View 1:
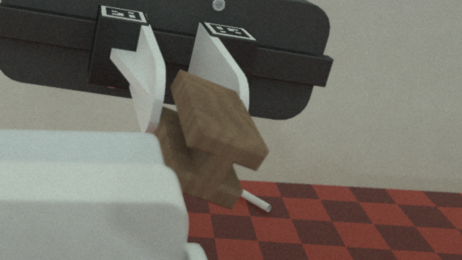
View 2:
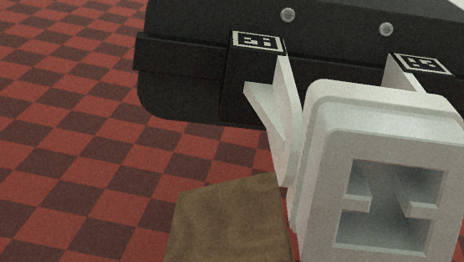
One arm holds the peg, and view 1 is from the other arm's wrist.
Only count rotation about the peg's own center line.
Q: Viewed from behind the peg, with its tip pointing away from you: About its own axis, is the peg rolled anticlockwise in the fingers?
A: Yes
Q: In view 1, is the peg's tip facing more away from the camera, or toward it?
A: Toward
